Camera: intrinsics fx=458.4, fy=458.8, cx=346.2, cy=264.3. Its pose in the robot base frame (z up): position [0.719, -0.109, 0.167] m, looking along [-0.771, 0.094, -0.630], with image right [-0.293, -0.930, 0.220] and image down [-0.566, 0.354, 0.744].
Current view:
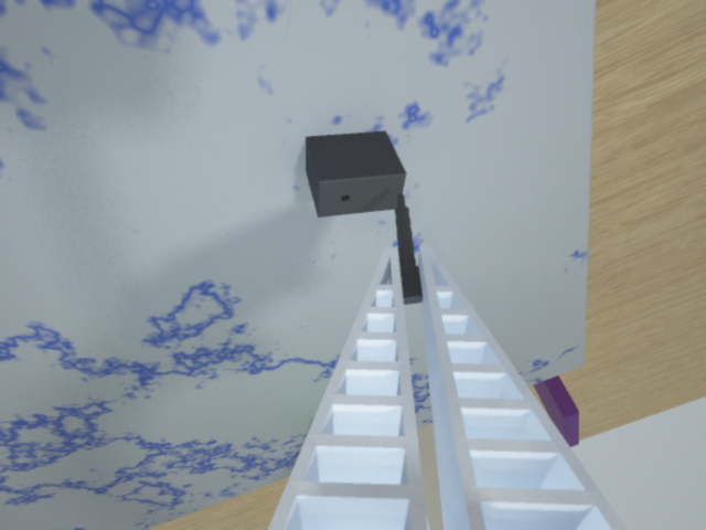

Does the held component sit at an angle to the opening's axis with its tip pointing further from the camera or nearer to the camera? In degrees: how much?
Further, 14 deg
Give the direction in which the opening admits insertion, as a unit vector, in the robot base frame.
[0.00, 0.00, -1.00]
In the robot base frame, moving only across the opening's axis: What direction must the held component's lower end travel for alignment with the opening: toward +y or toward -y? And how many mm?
+y, 27 mm
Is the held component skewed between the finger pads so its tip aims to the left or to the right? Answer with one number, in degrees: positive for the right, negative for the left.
0
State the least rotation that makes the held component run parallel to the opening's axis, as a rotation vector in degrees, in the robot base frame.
[11, -14, 0]
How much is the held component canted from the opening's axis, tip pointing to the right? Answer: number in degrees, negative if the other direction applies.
11
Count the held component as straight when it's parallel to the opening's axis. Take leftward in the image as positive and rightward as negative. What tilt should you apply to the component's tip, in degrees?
11°
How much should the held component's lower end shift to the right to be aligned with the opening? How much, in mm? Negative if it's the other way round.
-27
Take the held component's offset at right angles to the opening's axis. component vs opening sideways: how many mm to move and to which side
27 mm, left
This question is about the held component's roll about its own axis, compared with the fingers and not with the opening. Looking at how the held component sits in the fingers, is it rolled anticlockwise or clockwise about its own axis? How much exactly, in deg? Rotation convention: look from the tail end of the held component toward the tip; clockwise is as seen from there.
Hard to tell from this view: probably between 11 deg clockwise and 33 deg anticlockwise. A closer look or another angle would help.
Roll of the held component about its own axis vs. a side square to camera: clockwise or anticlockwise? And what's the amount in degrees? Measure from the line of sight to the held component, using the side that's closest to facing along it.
Can't tell exactly from this view: probably between 28 deg clockwise and 17 deg anticlockwise. A closer look or another angle would help.
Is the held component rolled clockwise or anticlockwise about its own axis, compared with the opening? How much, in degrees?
Unclear from this view: somewhere between 16 deg clockwise and 29 deg anticlockwise. I'd look again from closer, or from another side.
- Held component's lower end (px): [400, 194]
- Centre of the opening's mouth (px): [345, 198]
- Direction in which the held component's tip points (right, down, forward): [0.03, -0.64, 0.76]
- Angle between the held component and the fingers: 0 deg
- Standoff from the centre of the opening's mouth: 12 mm
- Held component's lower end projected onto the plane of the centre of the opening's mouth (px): [393, 179]
